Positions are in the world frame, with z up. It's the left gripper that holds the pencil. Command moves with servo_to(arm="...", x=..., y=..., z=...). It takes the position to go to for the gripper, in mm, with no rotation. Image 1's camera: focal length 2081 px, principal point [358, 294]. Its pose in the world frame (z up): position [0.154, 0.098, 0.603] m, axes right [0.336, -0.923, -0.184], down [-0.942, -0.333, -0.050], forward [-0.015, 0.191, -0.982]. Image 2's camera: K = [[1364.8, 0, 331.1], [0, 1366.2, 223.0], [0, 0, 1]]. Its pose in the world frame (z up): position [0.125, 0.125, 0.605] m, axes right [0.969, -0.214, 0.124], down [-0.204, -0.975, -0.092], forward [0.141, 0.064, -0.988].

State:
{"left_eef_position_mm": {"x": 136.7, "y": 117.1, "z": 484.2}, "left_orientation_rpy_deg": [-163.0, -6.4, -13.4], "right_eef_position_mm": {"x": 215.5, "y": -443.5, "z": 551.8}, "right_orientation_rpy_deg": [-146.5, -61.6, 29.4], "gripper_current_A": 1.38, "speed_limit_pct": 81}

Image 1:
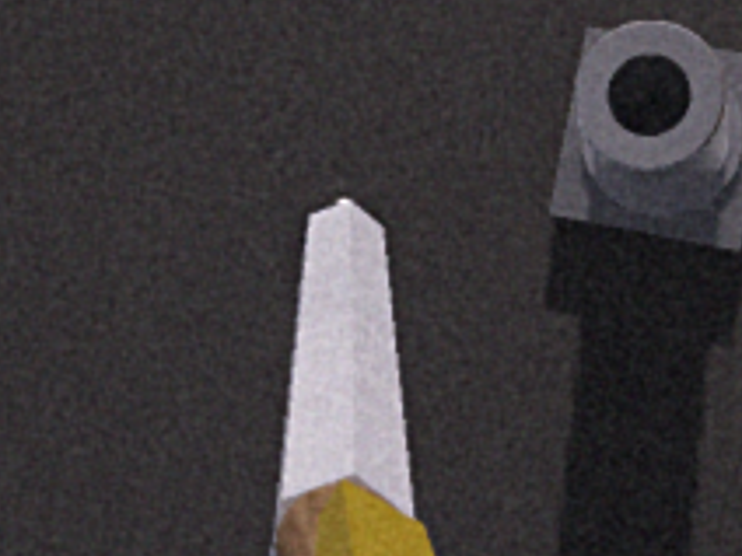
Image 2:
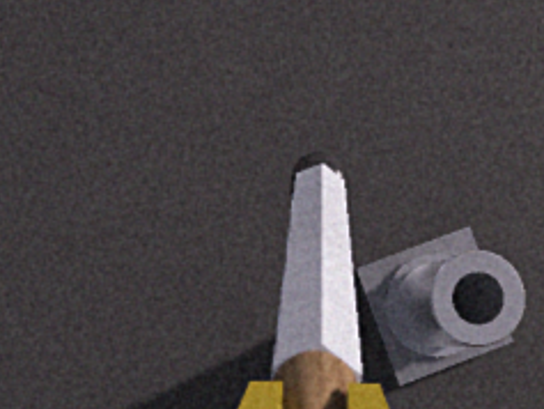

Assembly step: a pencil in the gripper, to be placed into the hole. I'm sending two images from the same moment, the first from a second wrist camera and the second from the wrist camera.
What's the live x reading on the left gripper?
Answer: 136.7 mm
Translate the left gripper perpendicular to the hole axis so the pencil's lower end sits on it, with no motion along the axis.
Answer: servo_to(arm="left", x=163.5, y=89.8, z=484.2)
